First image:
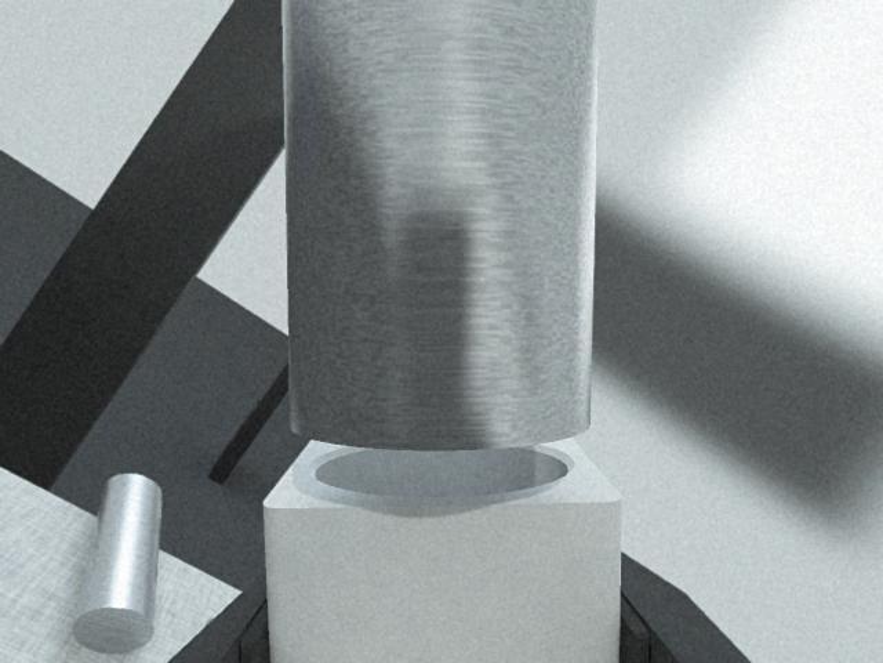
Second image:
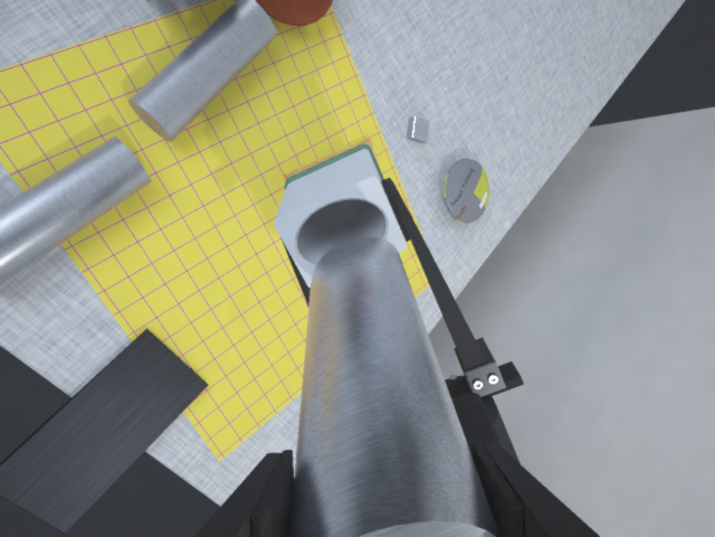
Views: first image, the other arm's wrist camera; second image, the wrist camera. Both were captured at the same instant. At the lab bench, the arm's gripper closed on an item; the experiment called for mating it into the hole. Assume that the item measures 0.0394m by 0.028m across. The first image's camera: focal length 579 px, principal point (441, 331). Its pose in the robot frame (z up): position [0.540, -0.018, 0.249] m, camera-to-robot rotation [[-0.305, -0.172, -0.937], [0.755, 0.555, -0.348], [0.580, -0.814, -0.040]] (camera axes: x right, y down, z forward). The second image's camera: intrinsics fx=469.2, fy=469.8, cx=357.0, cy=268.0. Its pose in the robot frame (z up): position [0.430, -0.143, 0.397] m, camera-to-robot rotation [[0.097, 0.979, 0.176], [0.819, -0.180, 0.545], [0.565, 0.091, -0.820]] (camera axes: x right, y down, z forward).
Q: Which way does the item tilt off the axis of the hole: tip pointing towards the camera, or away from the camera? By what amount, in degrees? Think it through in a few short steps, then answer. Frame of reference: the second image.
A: Tip at (355, 272)
50 mm back along its center line: (363, 336)
If it were straight, that would be at (361, 339)
The difference has a component of 2.4 px towards the camera
At about 2.65 px/mm, that's 2.4 / 2.65 = 0.9 mm
Its tail end leans asin(0.9 / 50) = 1° that way, so its tip points away from the camera
Answer: 1 degree away

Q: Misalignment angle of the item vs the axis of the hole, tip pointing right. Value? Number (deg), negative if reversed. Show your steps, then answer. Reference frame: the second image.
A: Tip at (355, 272)
50 mm back along its center line: (363, 336)
If it were straight, that would be at (361, 339)
The difference has a component of 1.9 px right
At about 3.14 px/mm, that's 1.9 / 3.14 = 0.6 mm
Its tail end leans asin(0.6 / 50) = 1° that way, so its tip points left
Answer: -1

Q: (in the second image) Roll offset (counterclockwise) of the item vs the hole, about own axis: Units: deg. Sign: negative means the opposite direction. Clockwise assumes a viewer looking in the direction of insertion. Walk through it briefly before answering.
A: Across its tip, its midline runs from (314, 292) to (397, 251)
Matched to the hole, that would run from (313, 290) to (398, 253)
So it's rolled about 3° counterclockwise
Answer: +3

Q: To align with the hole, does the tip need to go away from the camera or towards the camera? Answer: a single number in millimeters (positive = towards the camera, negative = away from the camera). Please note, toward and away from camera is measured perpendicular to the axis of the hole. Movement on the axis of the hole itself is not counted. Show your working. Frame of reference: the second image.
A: The second image: tip at (355, 272), hole at (341, 235)
The first image: tip at (441, 421), hole at (441, 461)
Let g be the gap along the axis, d the offset away from the second image's camera, and s the offset to the right in the second image
s ≈ 5.0 mm
In the second image it looks 15.4 mm out along the axis: 0.36 g + 0.93 d - 0.03 s = 15.4
In the first image it looks 5.2 mm out along the axis: 0.95 g - 0.28 d - 0.11 s = 5.2
Solving: g = 9.9 mm, d = 12.9 mm
Answer: +12.9

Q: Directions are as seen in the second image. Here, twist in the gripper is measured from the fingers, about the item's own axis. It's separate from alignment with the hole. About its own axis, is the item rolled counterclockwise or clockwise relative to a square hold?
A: Counterclockwise

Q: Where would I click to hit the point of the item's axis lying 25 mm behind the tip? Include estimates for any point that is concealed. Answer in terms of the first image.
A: (441, 231)

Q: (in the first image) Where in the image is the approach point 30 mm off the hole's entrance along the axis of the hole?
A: (438, 270)

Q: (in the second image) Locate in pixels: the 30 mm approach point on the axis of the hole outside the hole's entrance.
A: (342, 264)

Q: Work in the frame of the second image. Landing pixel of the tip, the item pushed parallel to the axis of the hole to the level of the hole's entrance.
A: (354, 262)

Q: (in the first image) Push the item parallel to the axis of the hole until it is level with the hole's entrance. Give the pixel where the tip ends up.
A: (442, 493)

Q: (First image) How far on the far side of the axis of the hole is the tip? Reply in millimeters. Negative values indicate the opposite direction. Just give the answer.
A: -13.8

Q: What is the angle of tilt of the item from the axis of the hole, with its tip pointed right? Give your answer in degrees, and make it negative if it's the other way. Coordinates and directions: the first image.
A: -1
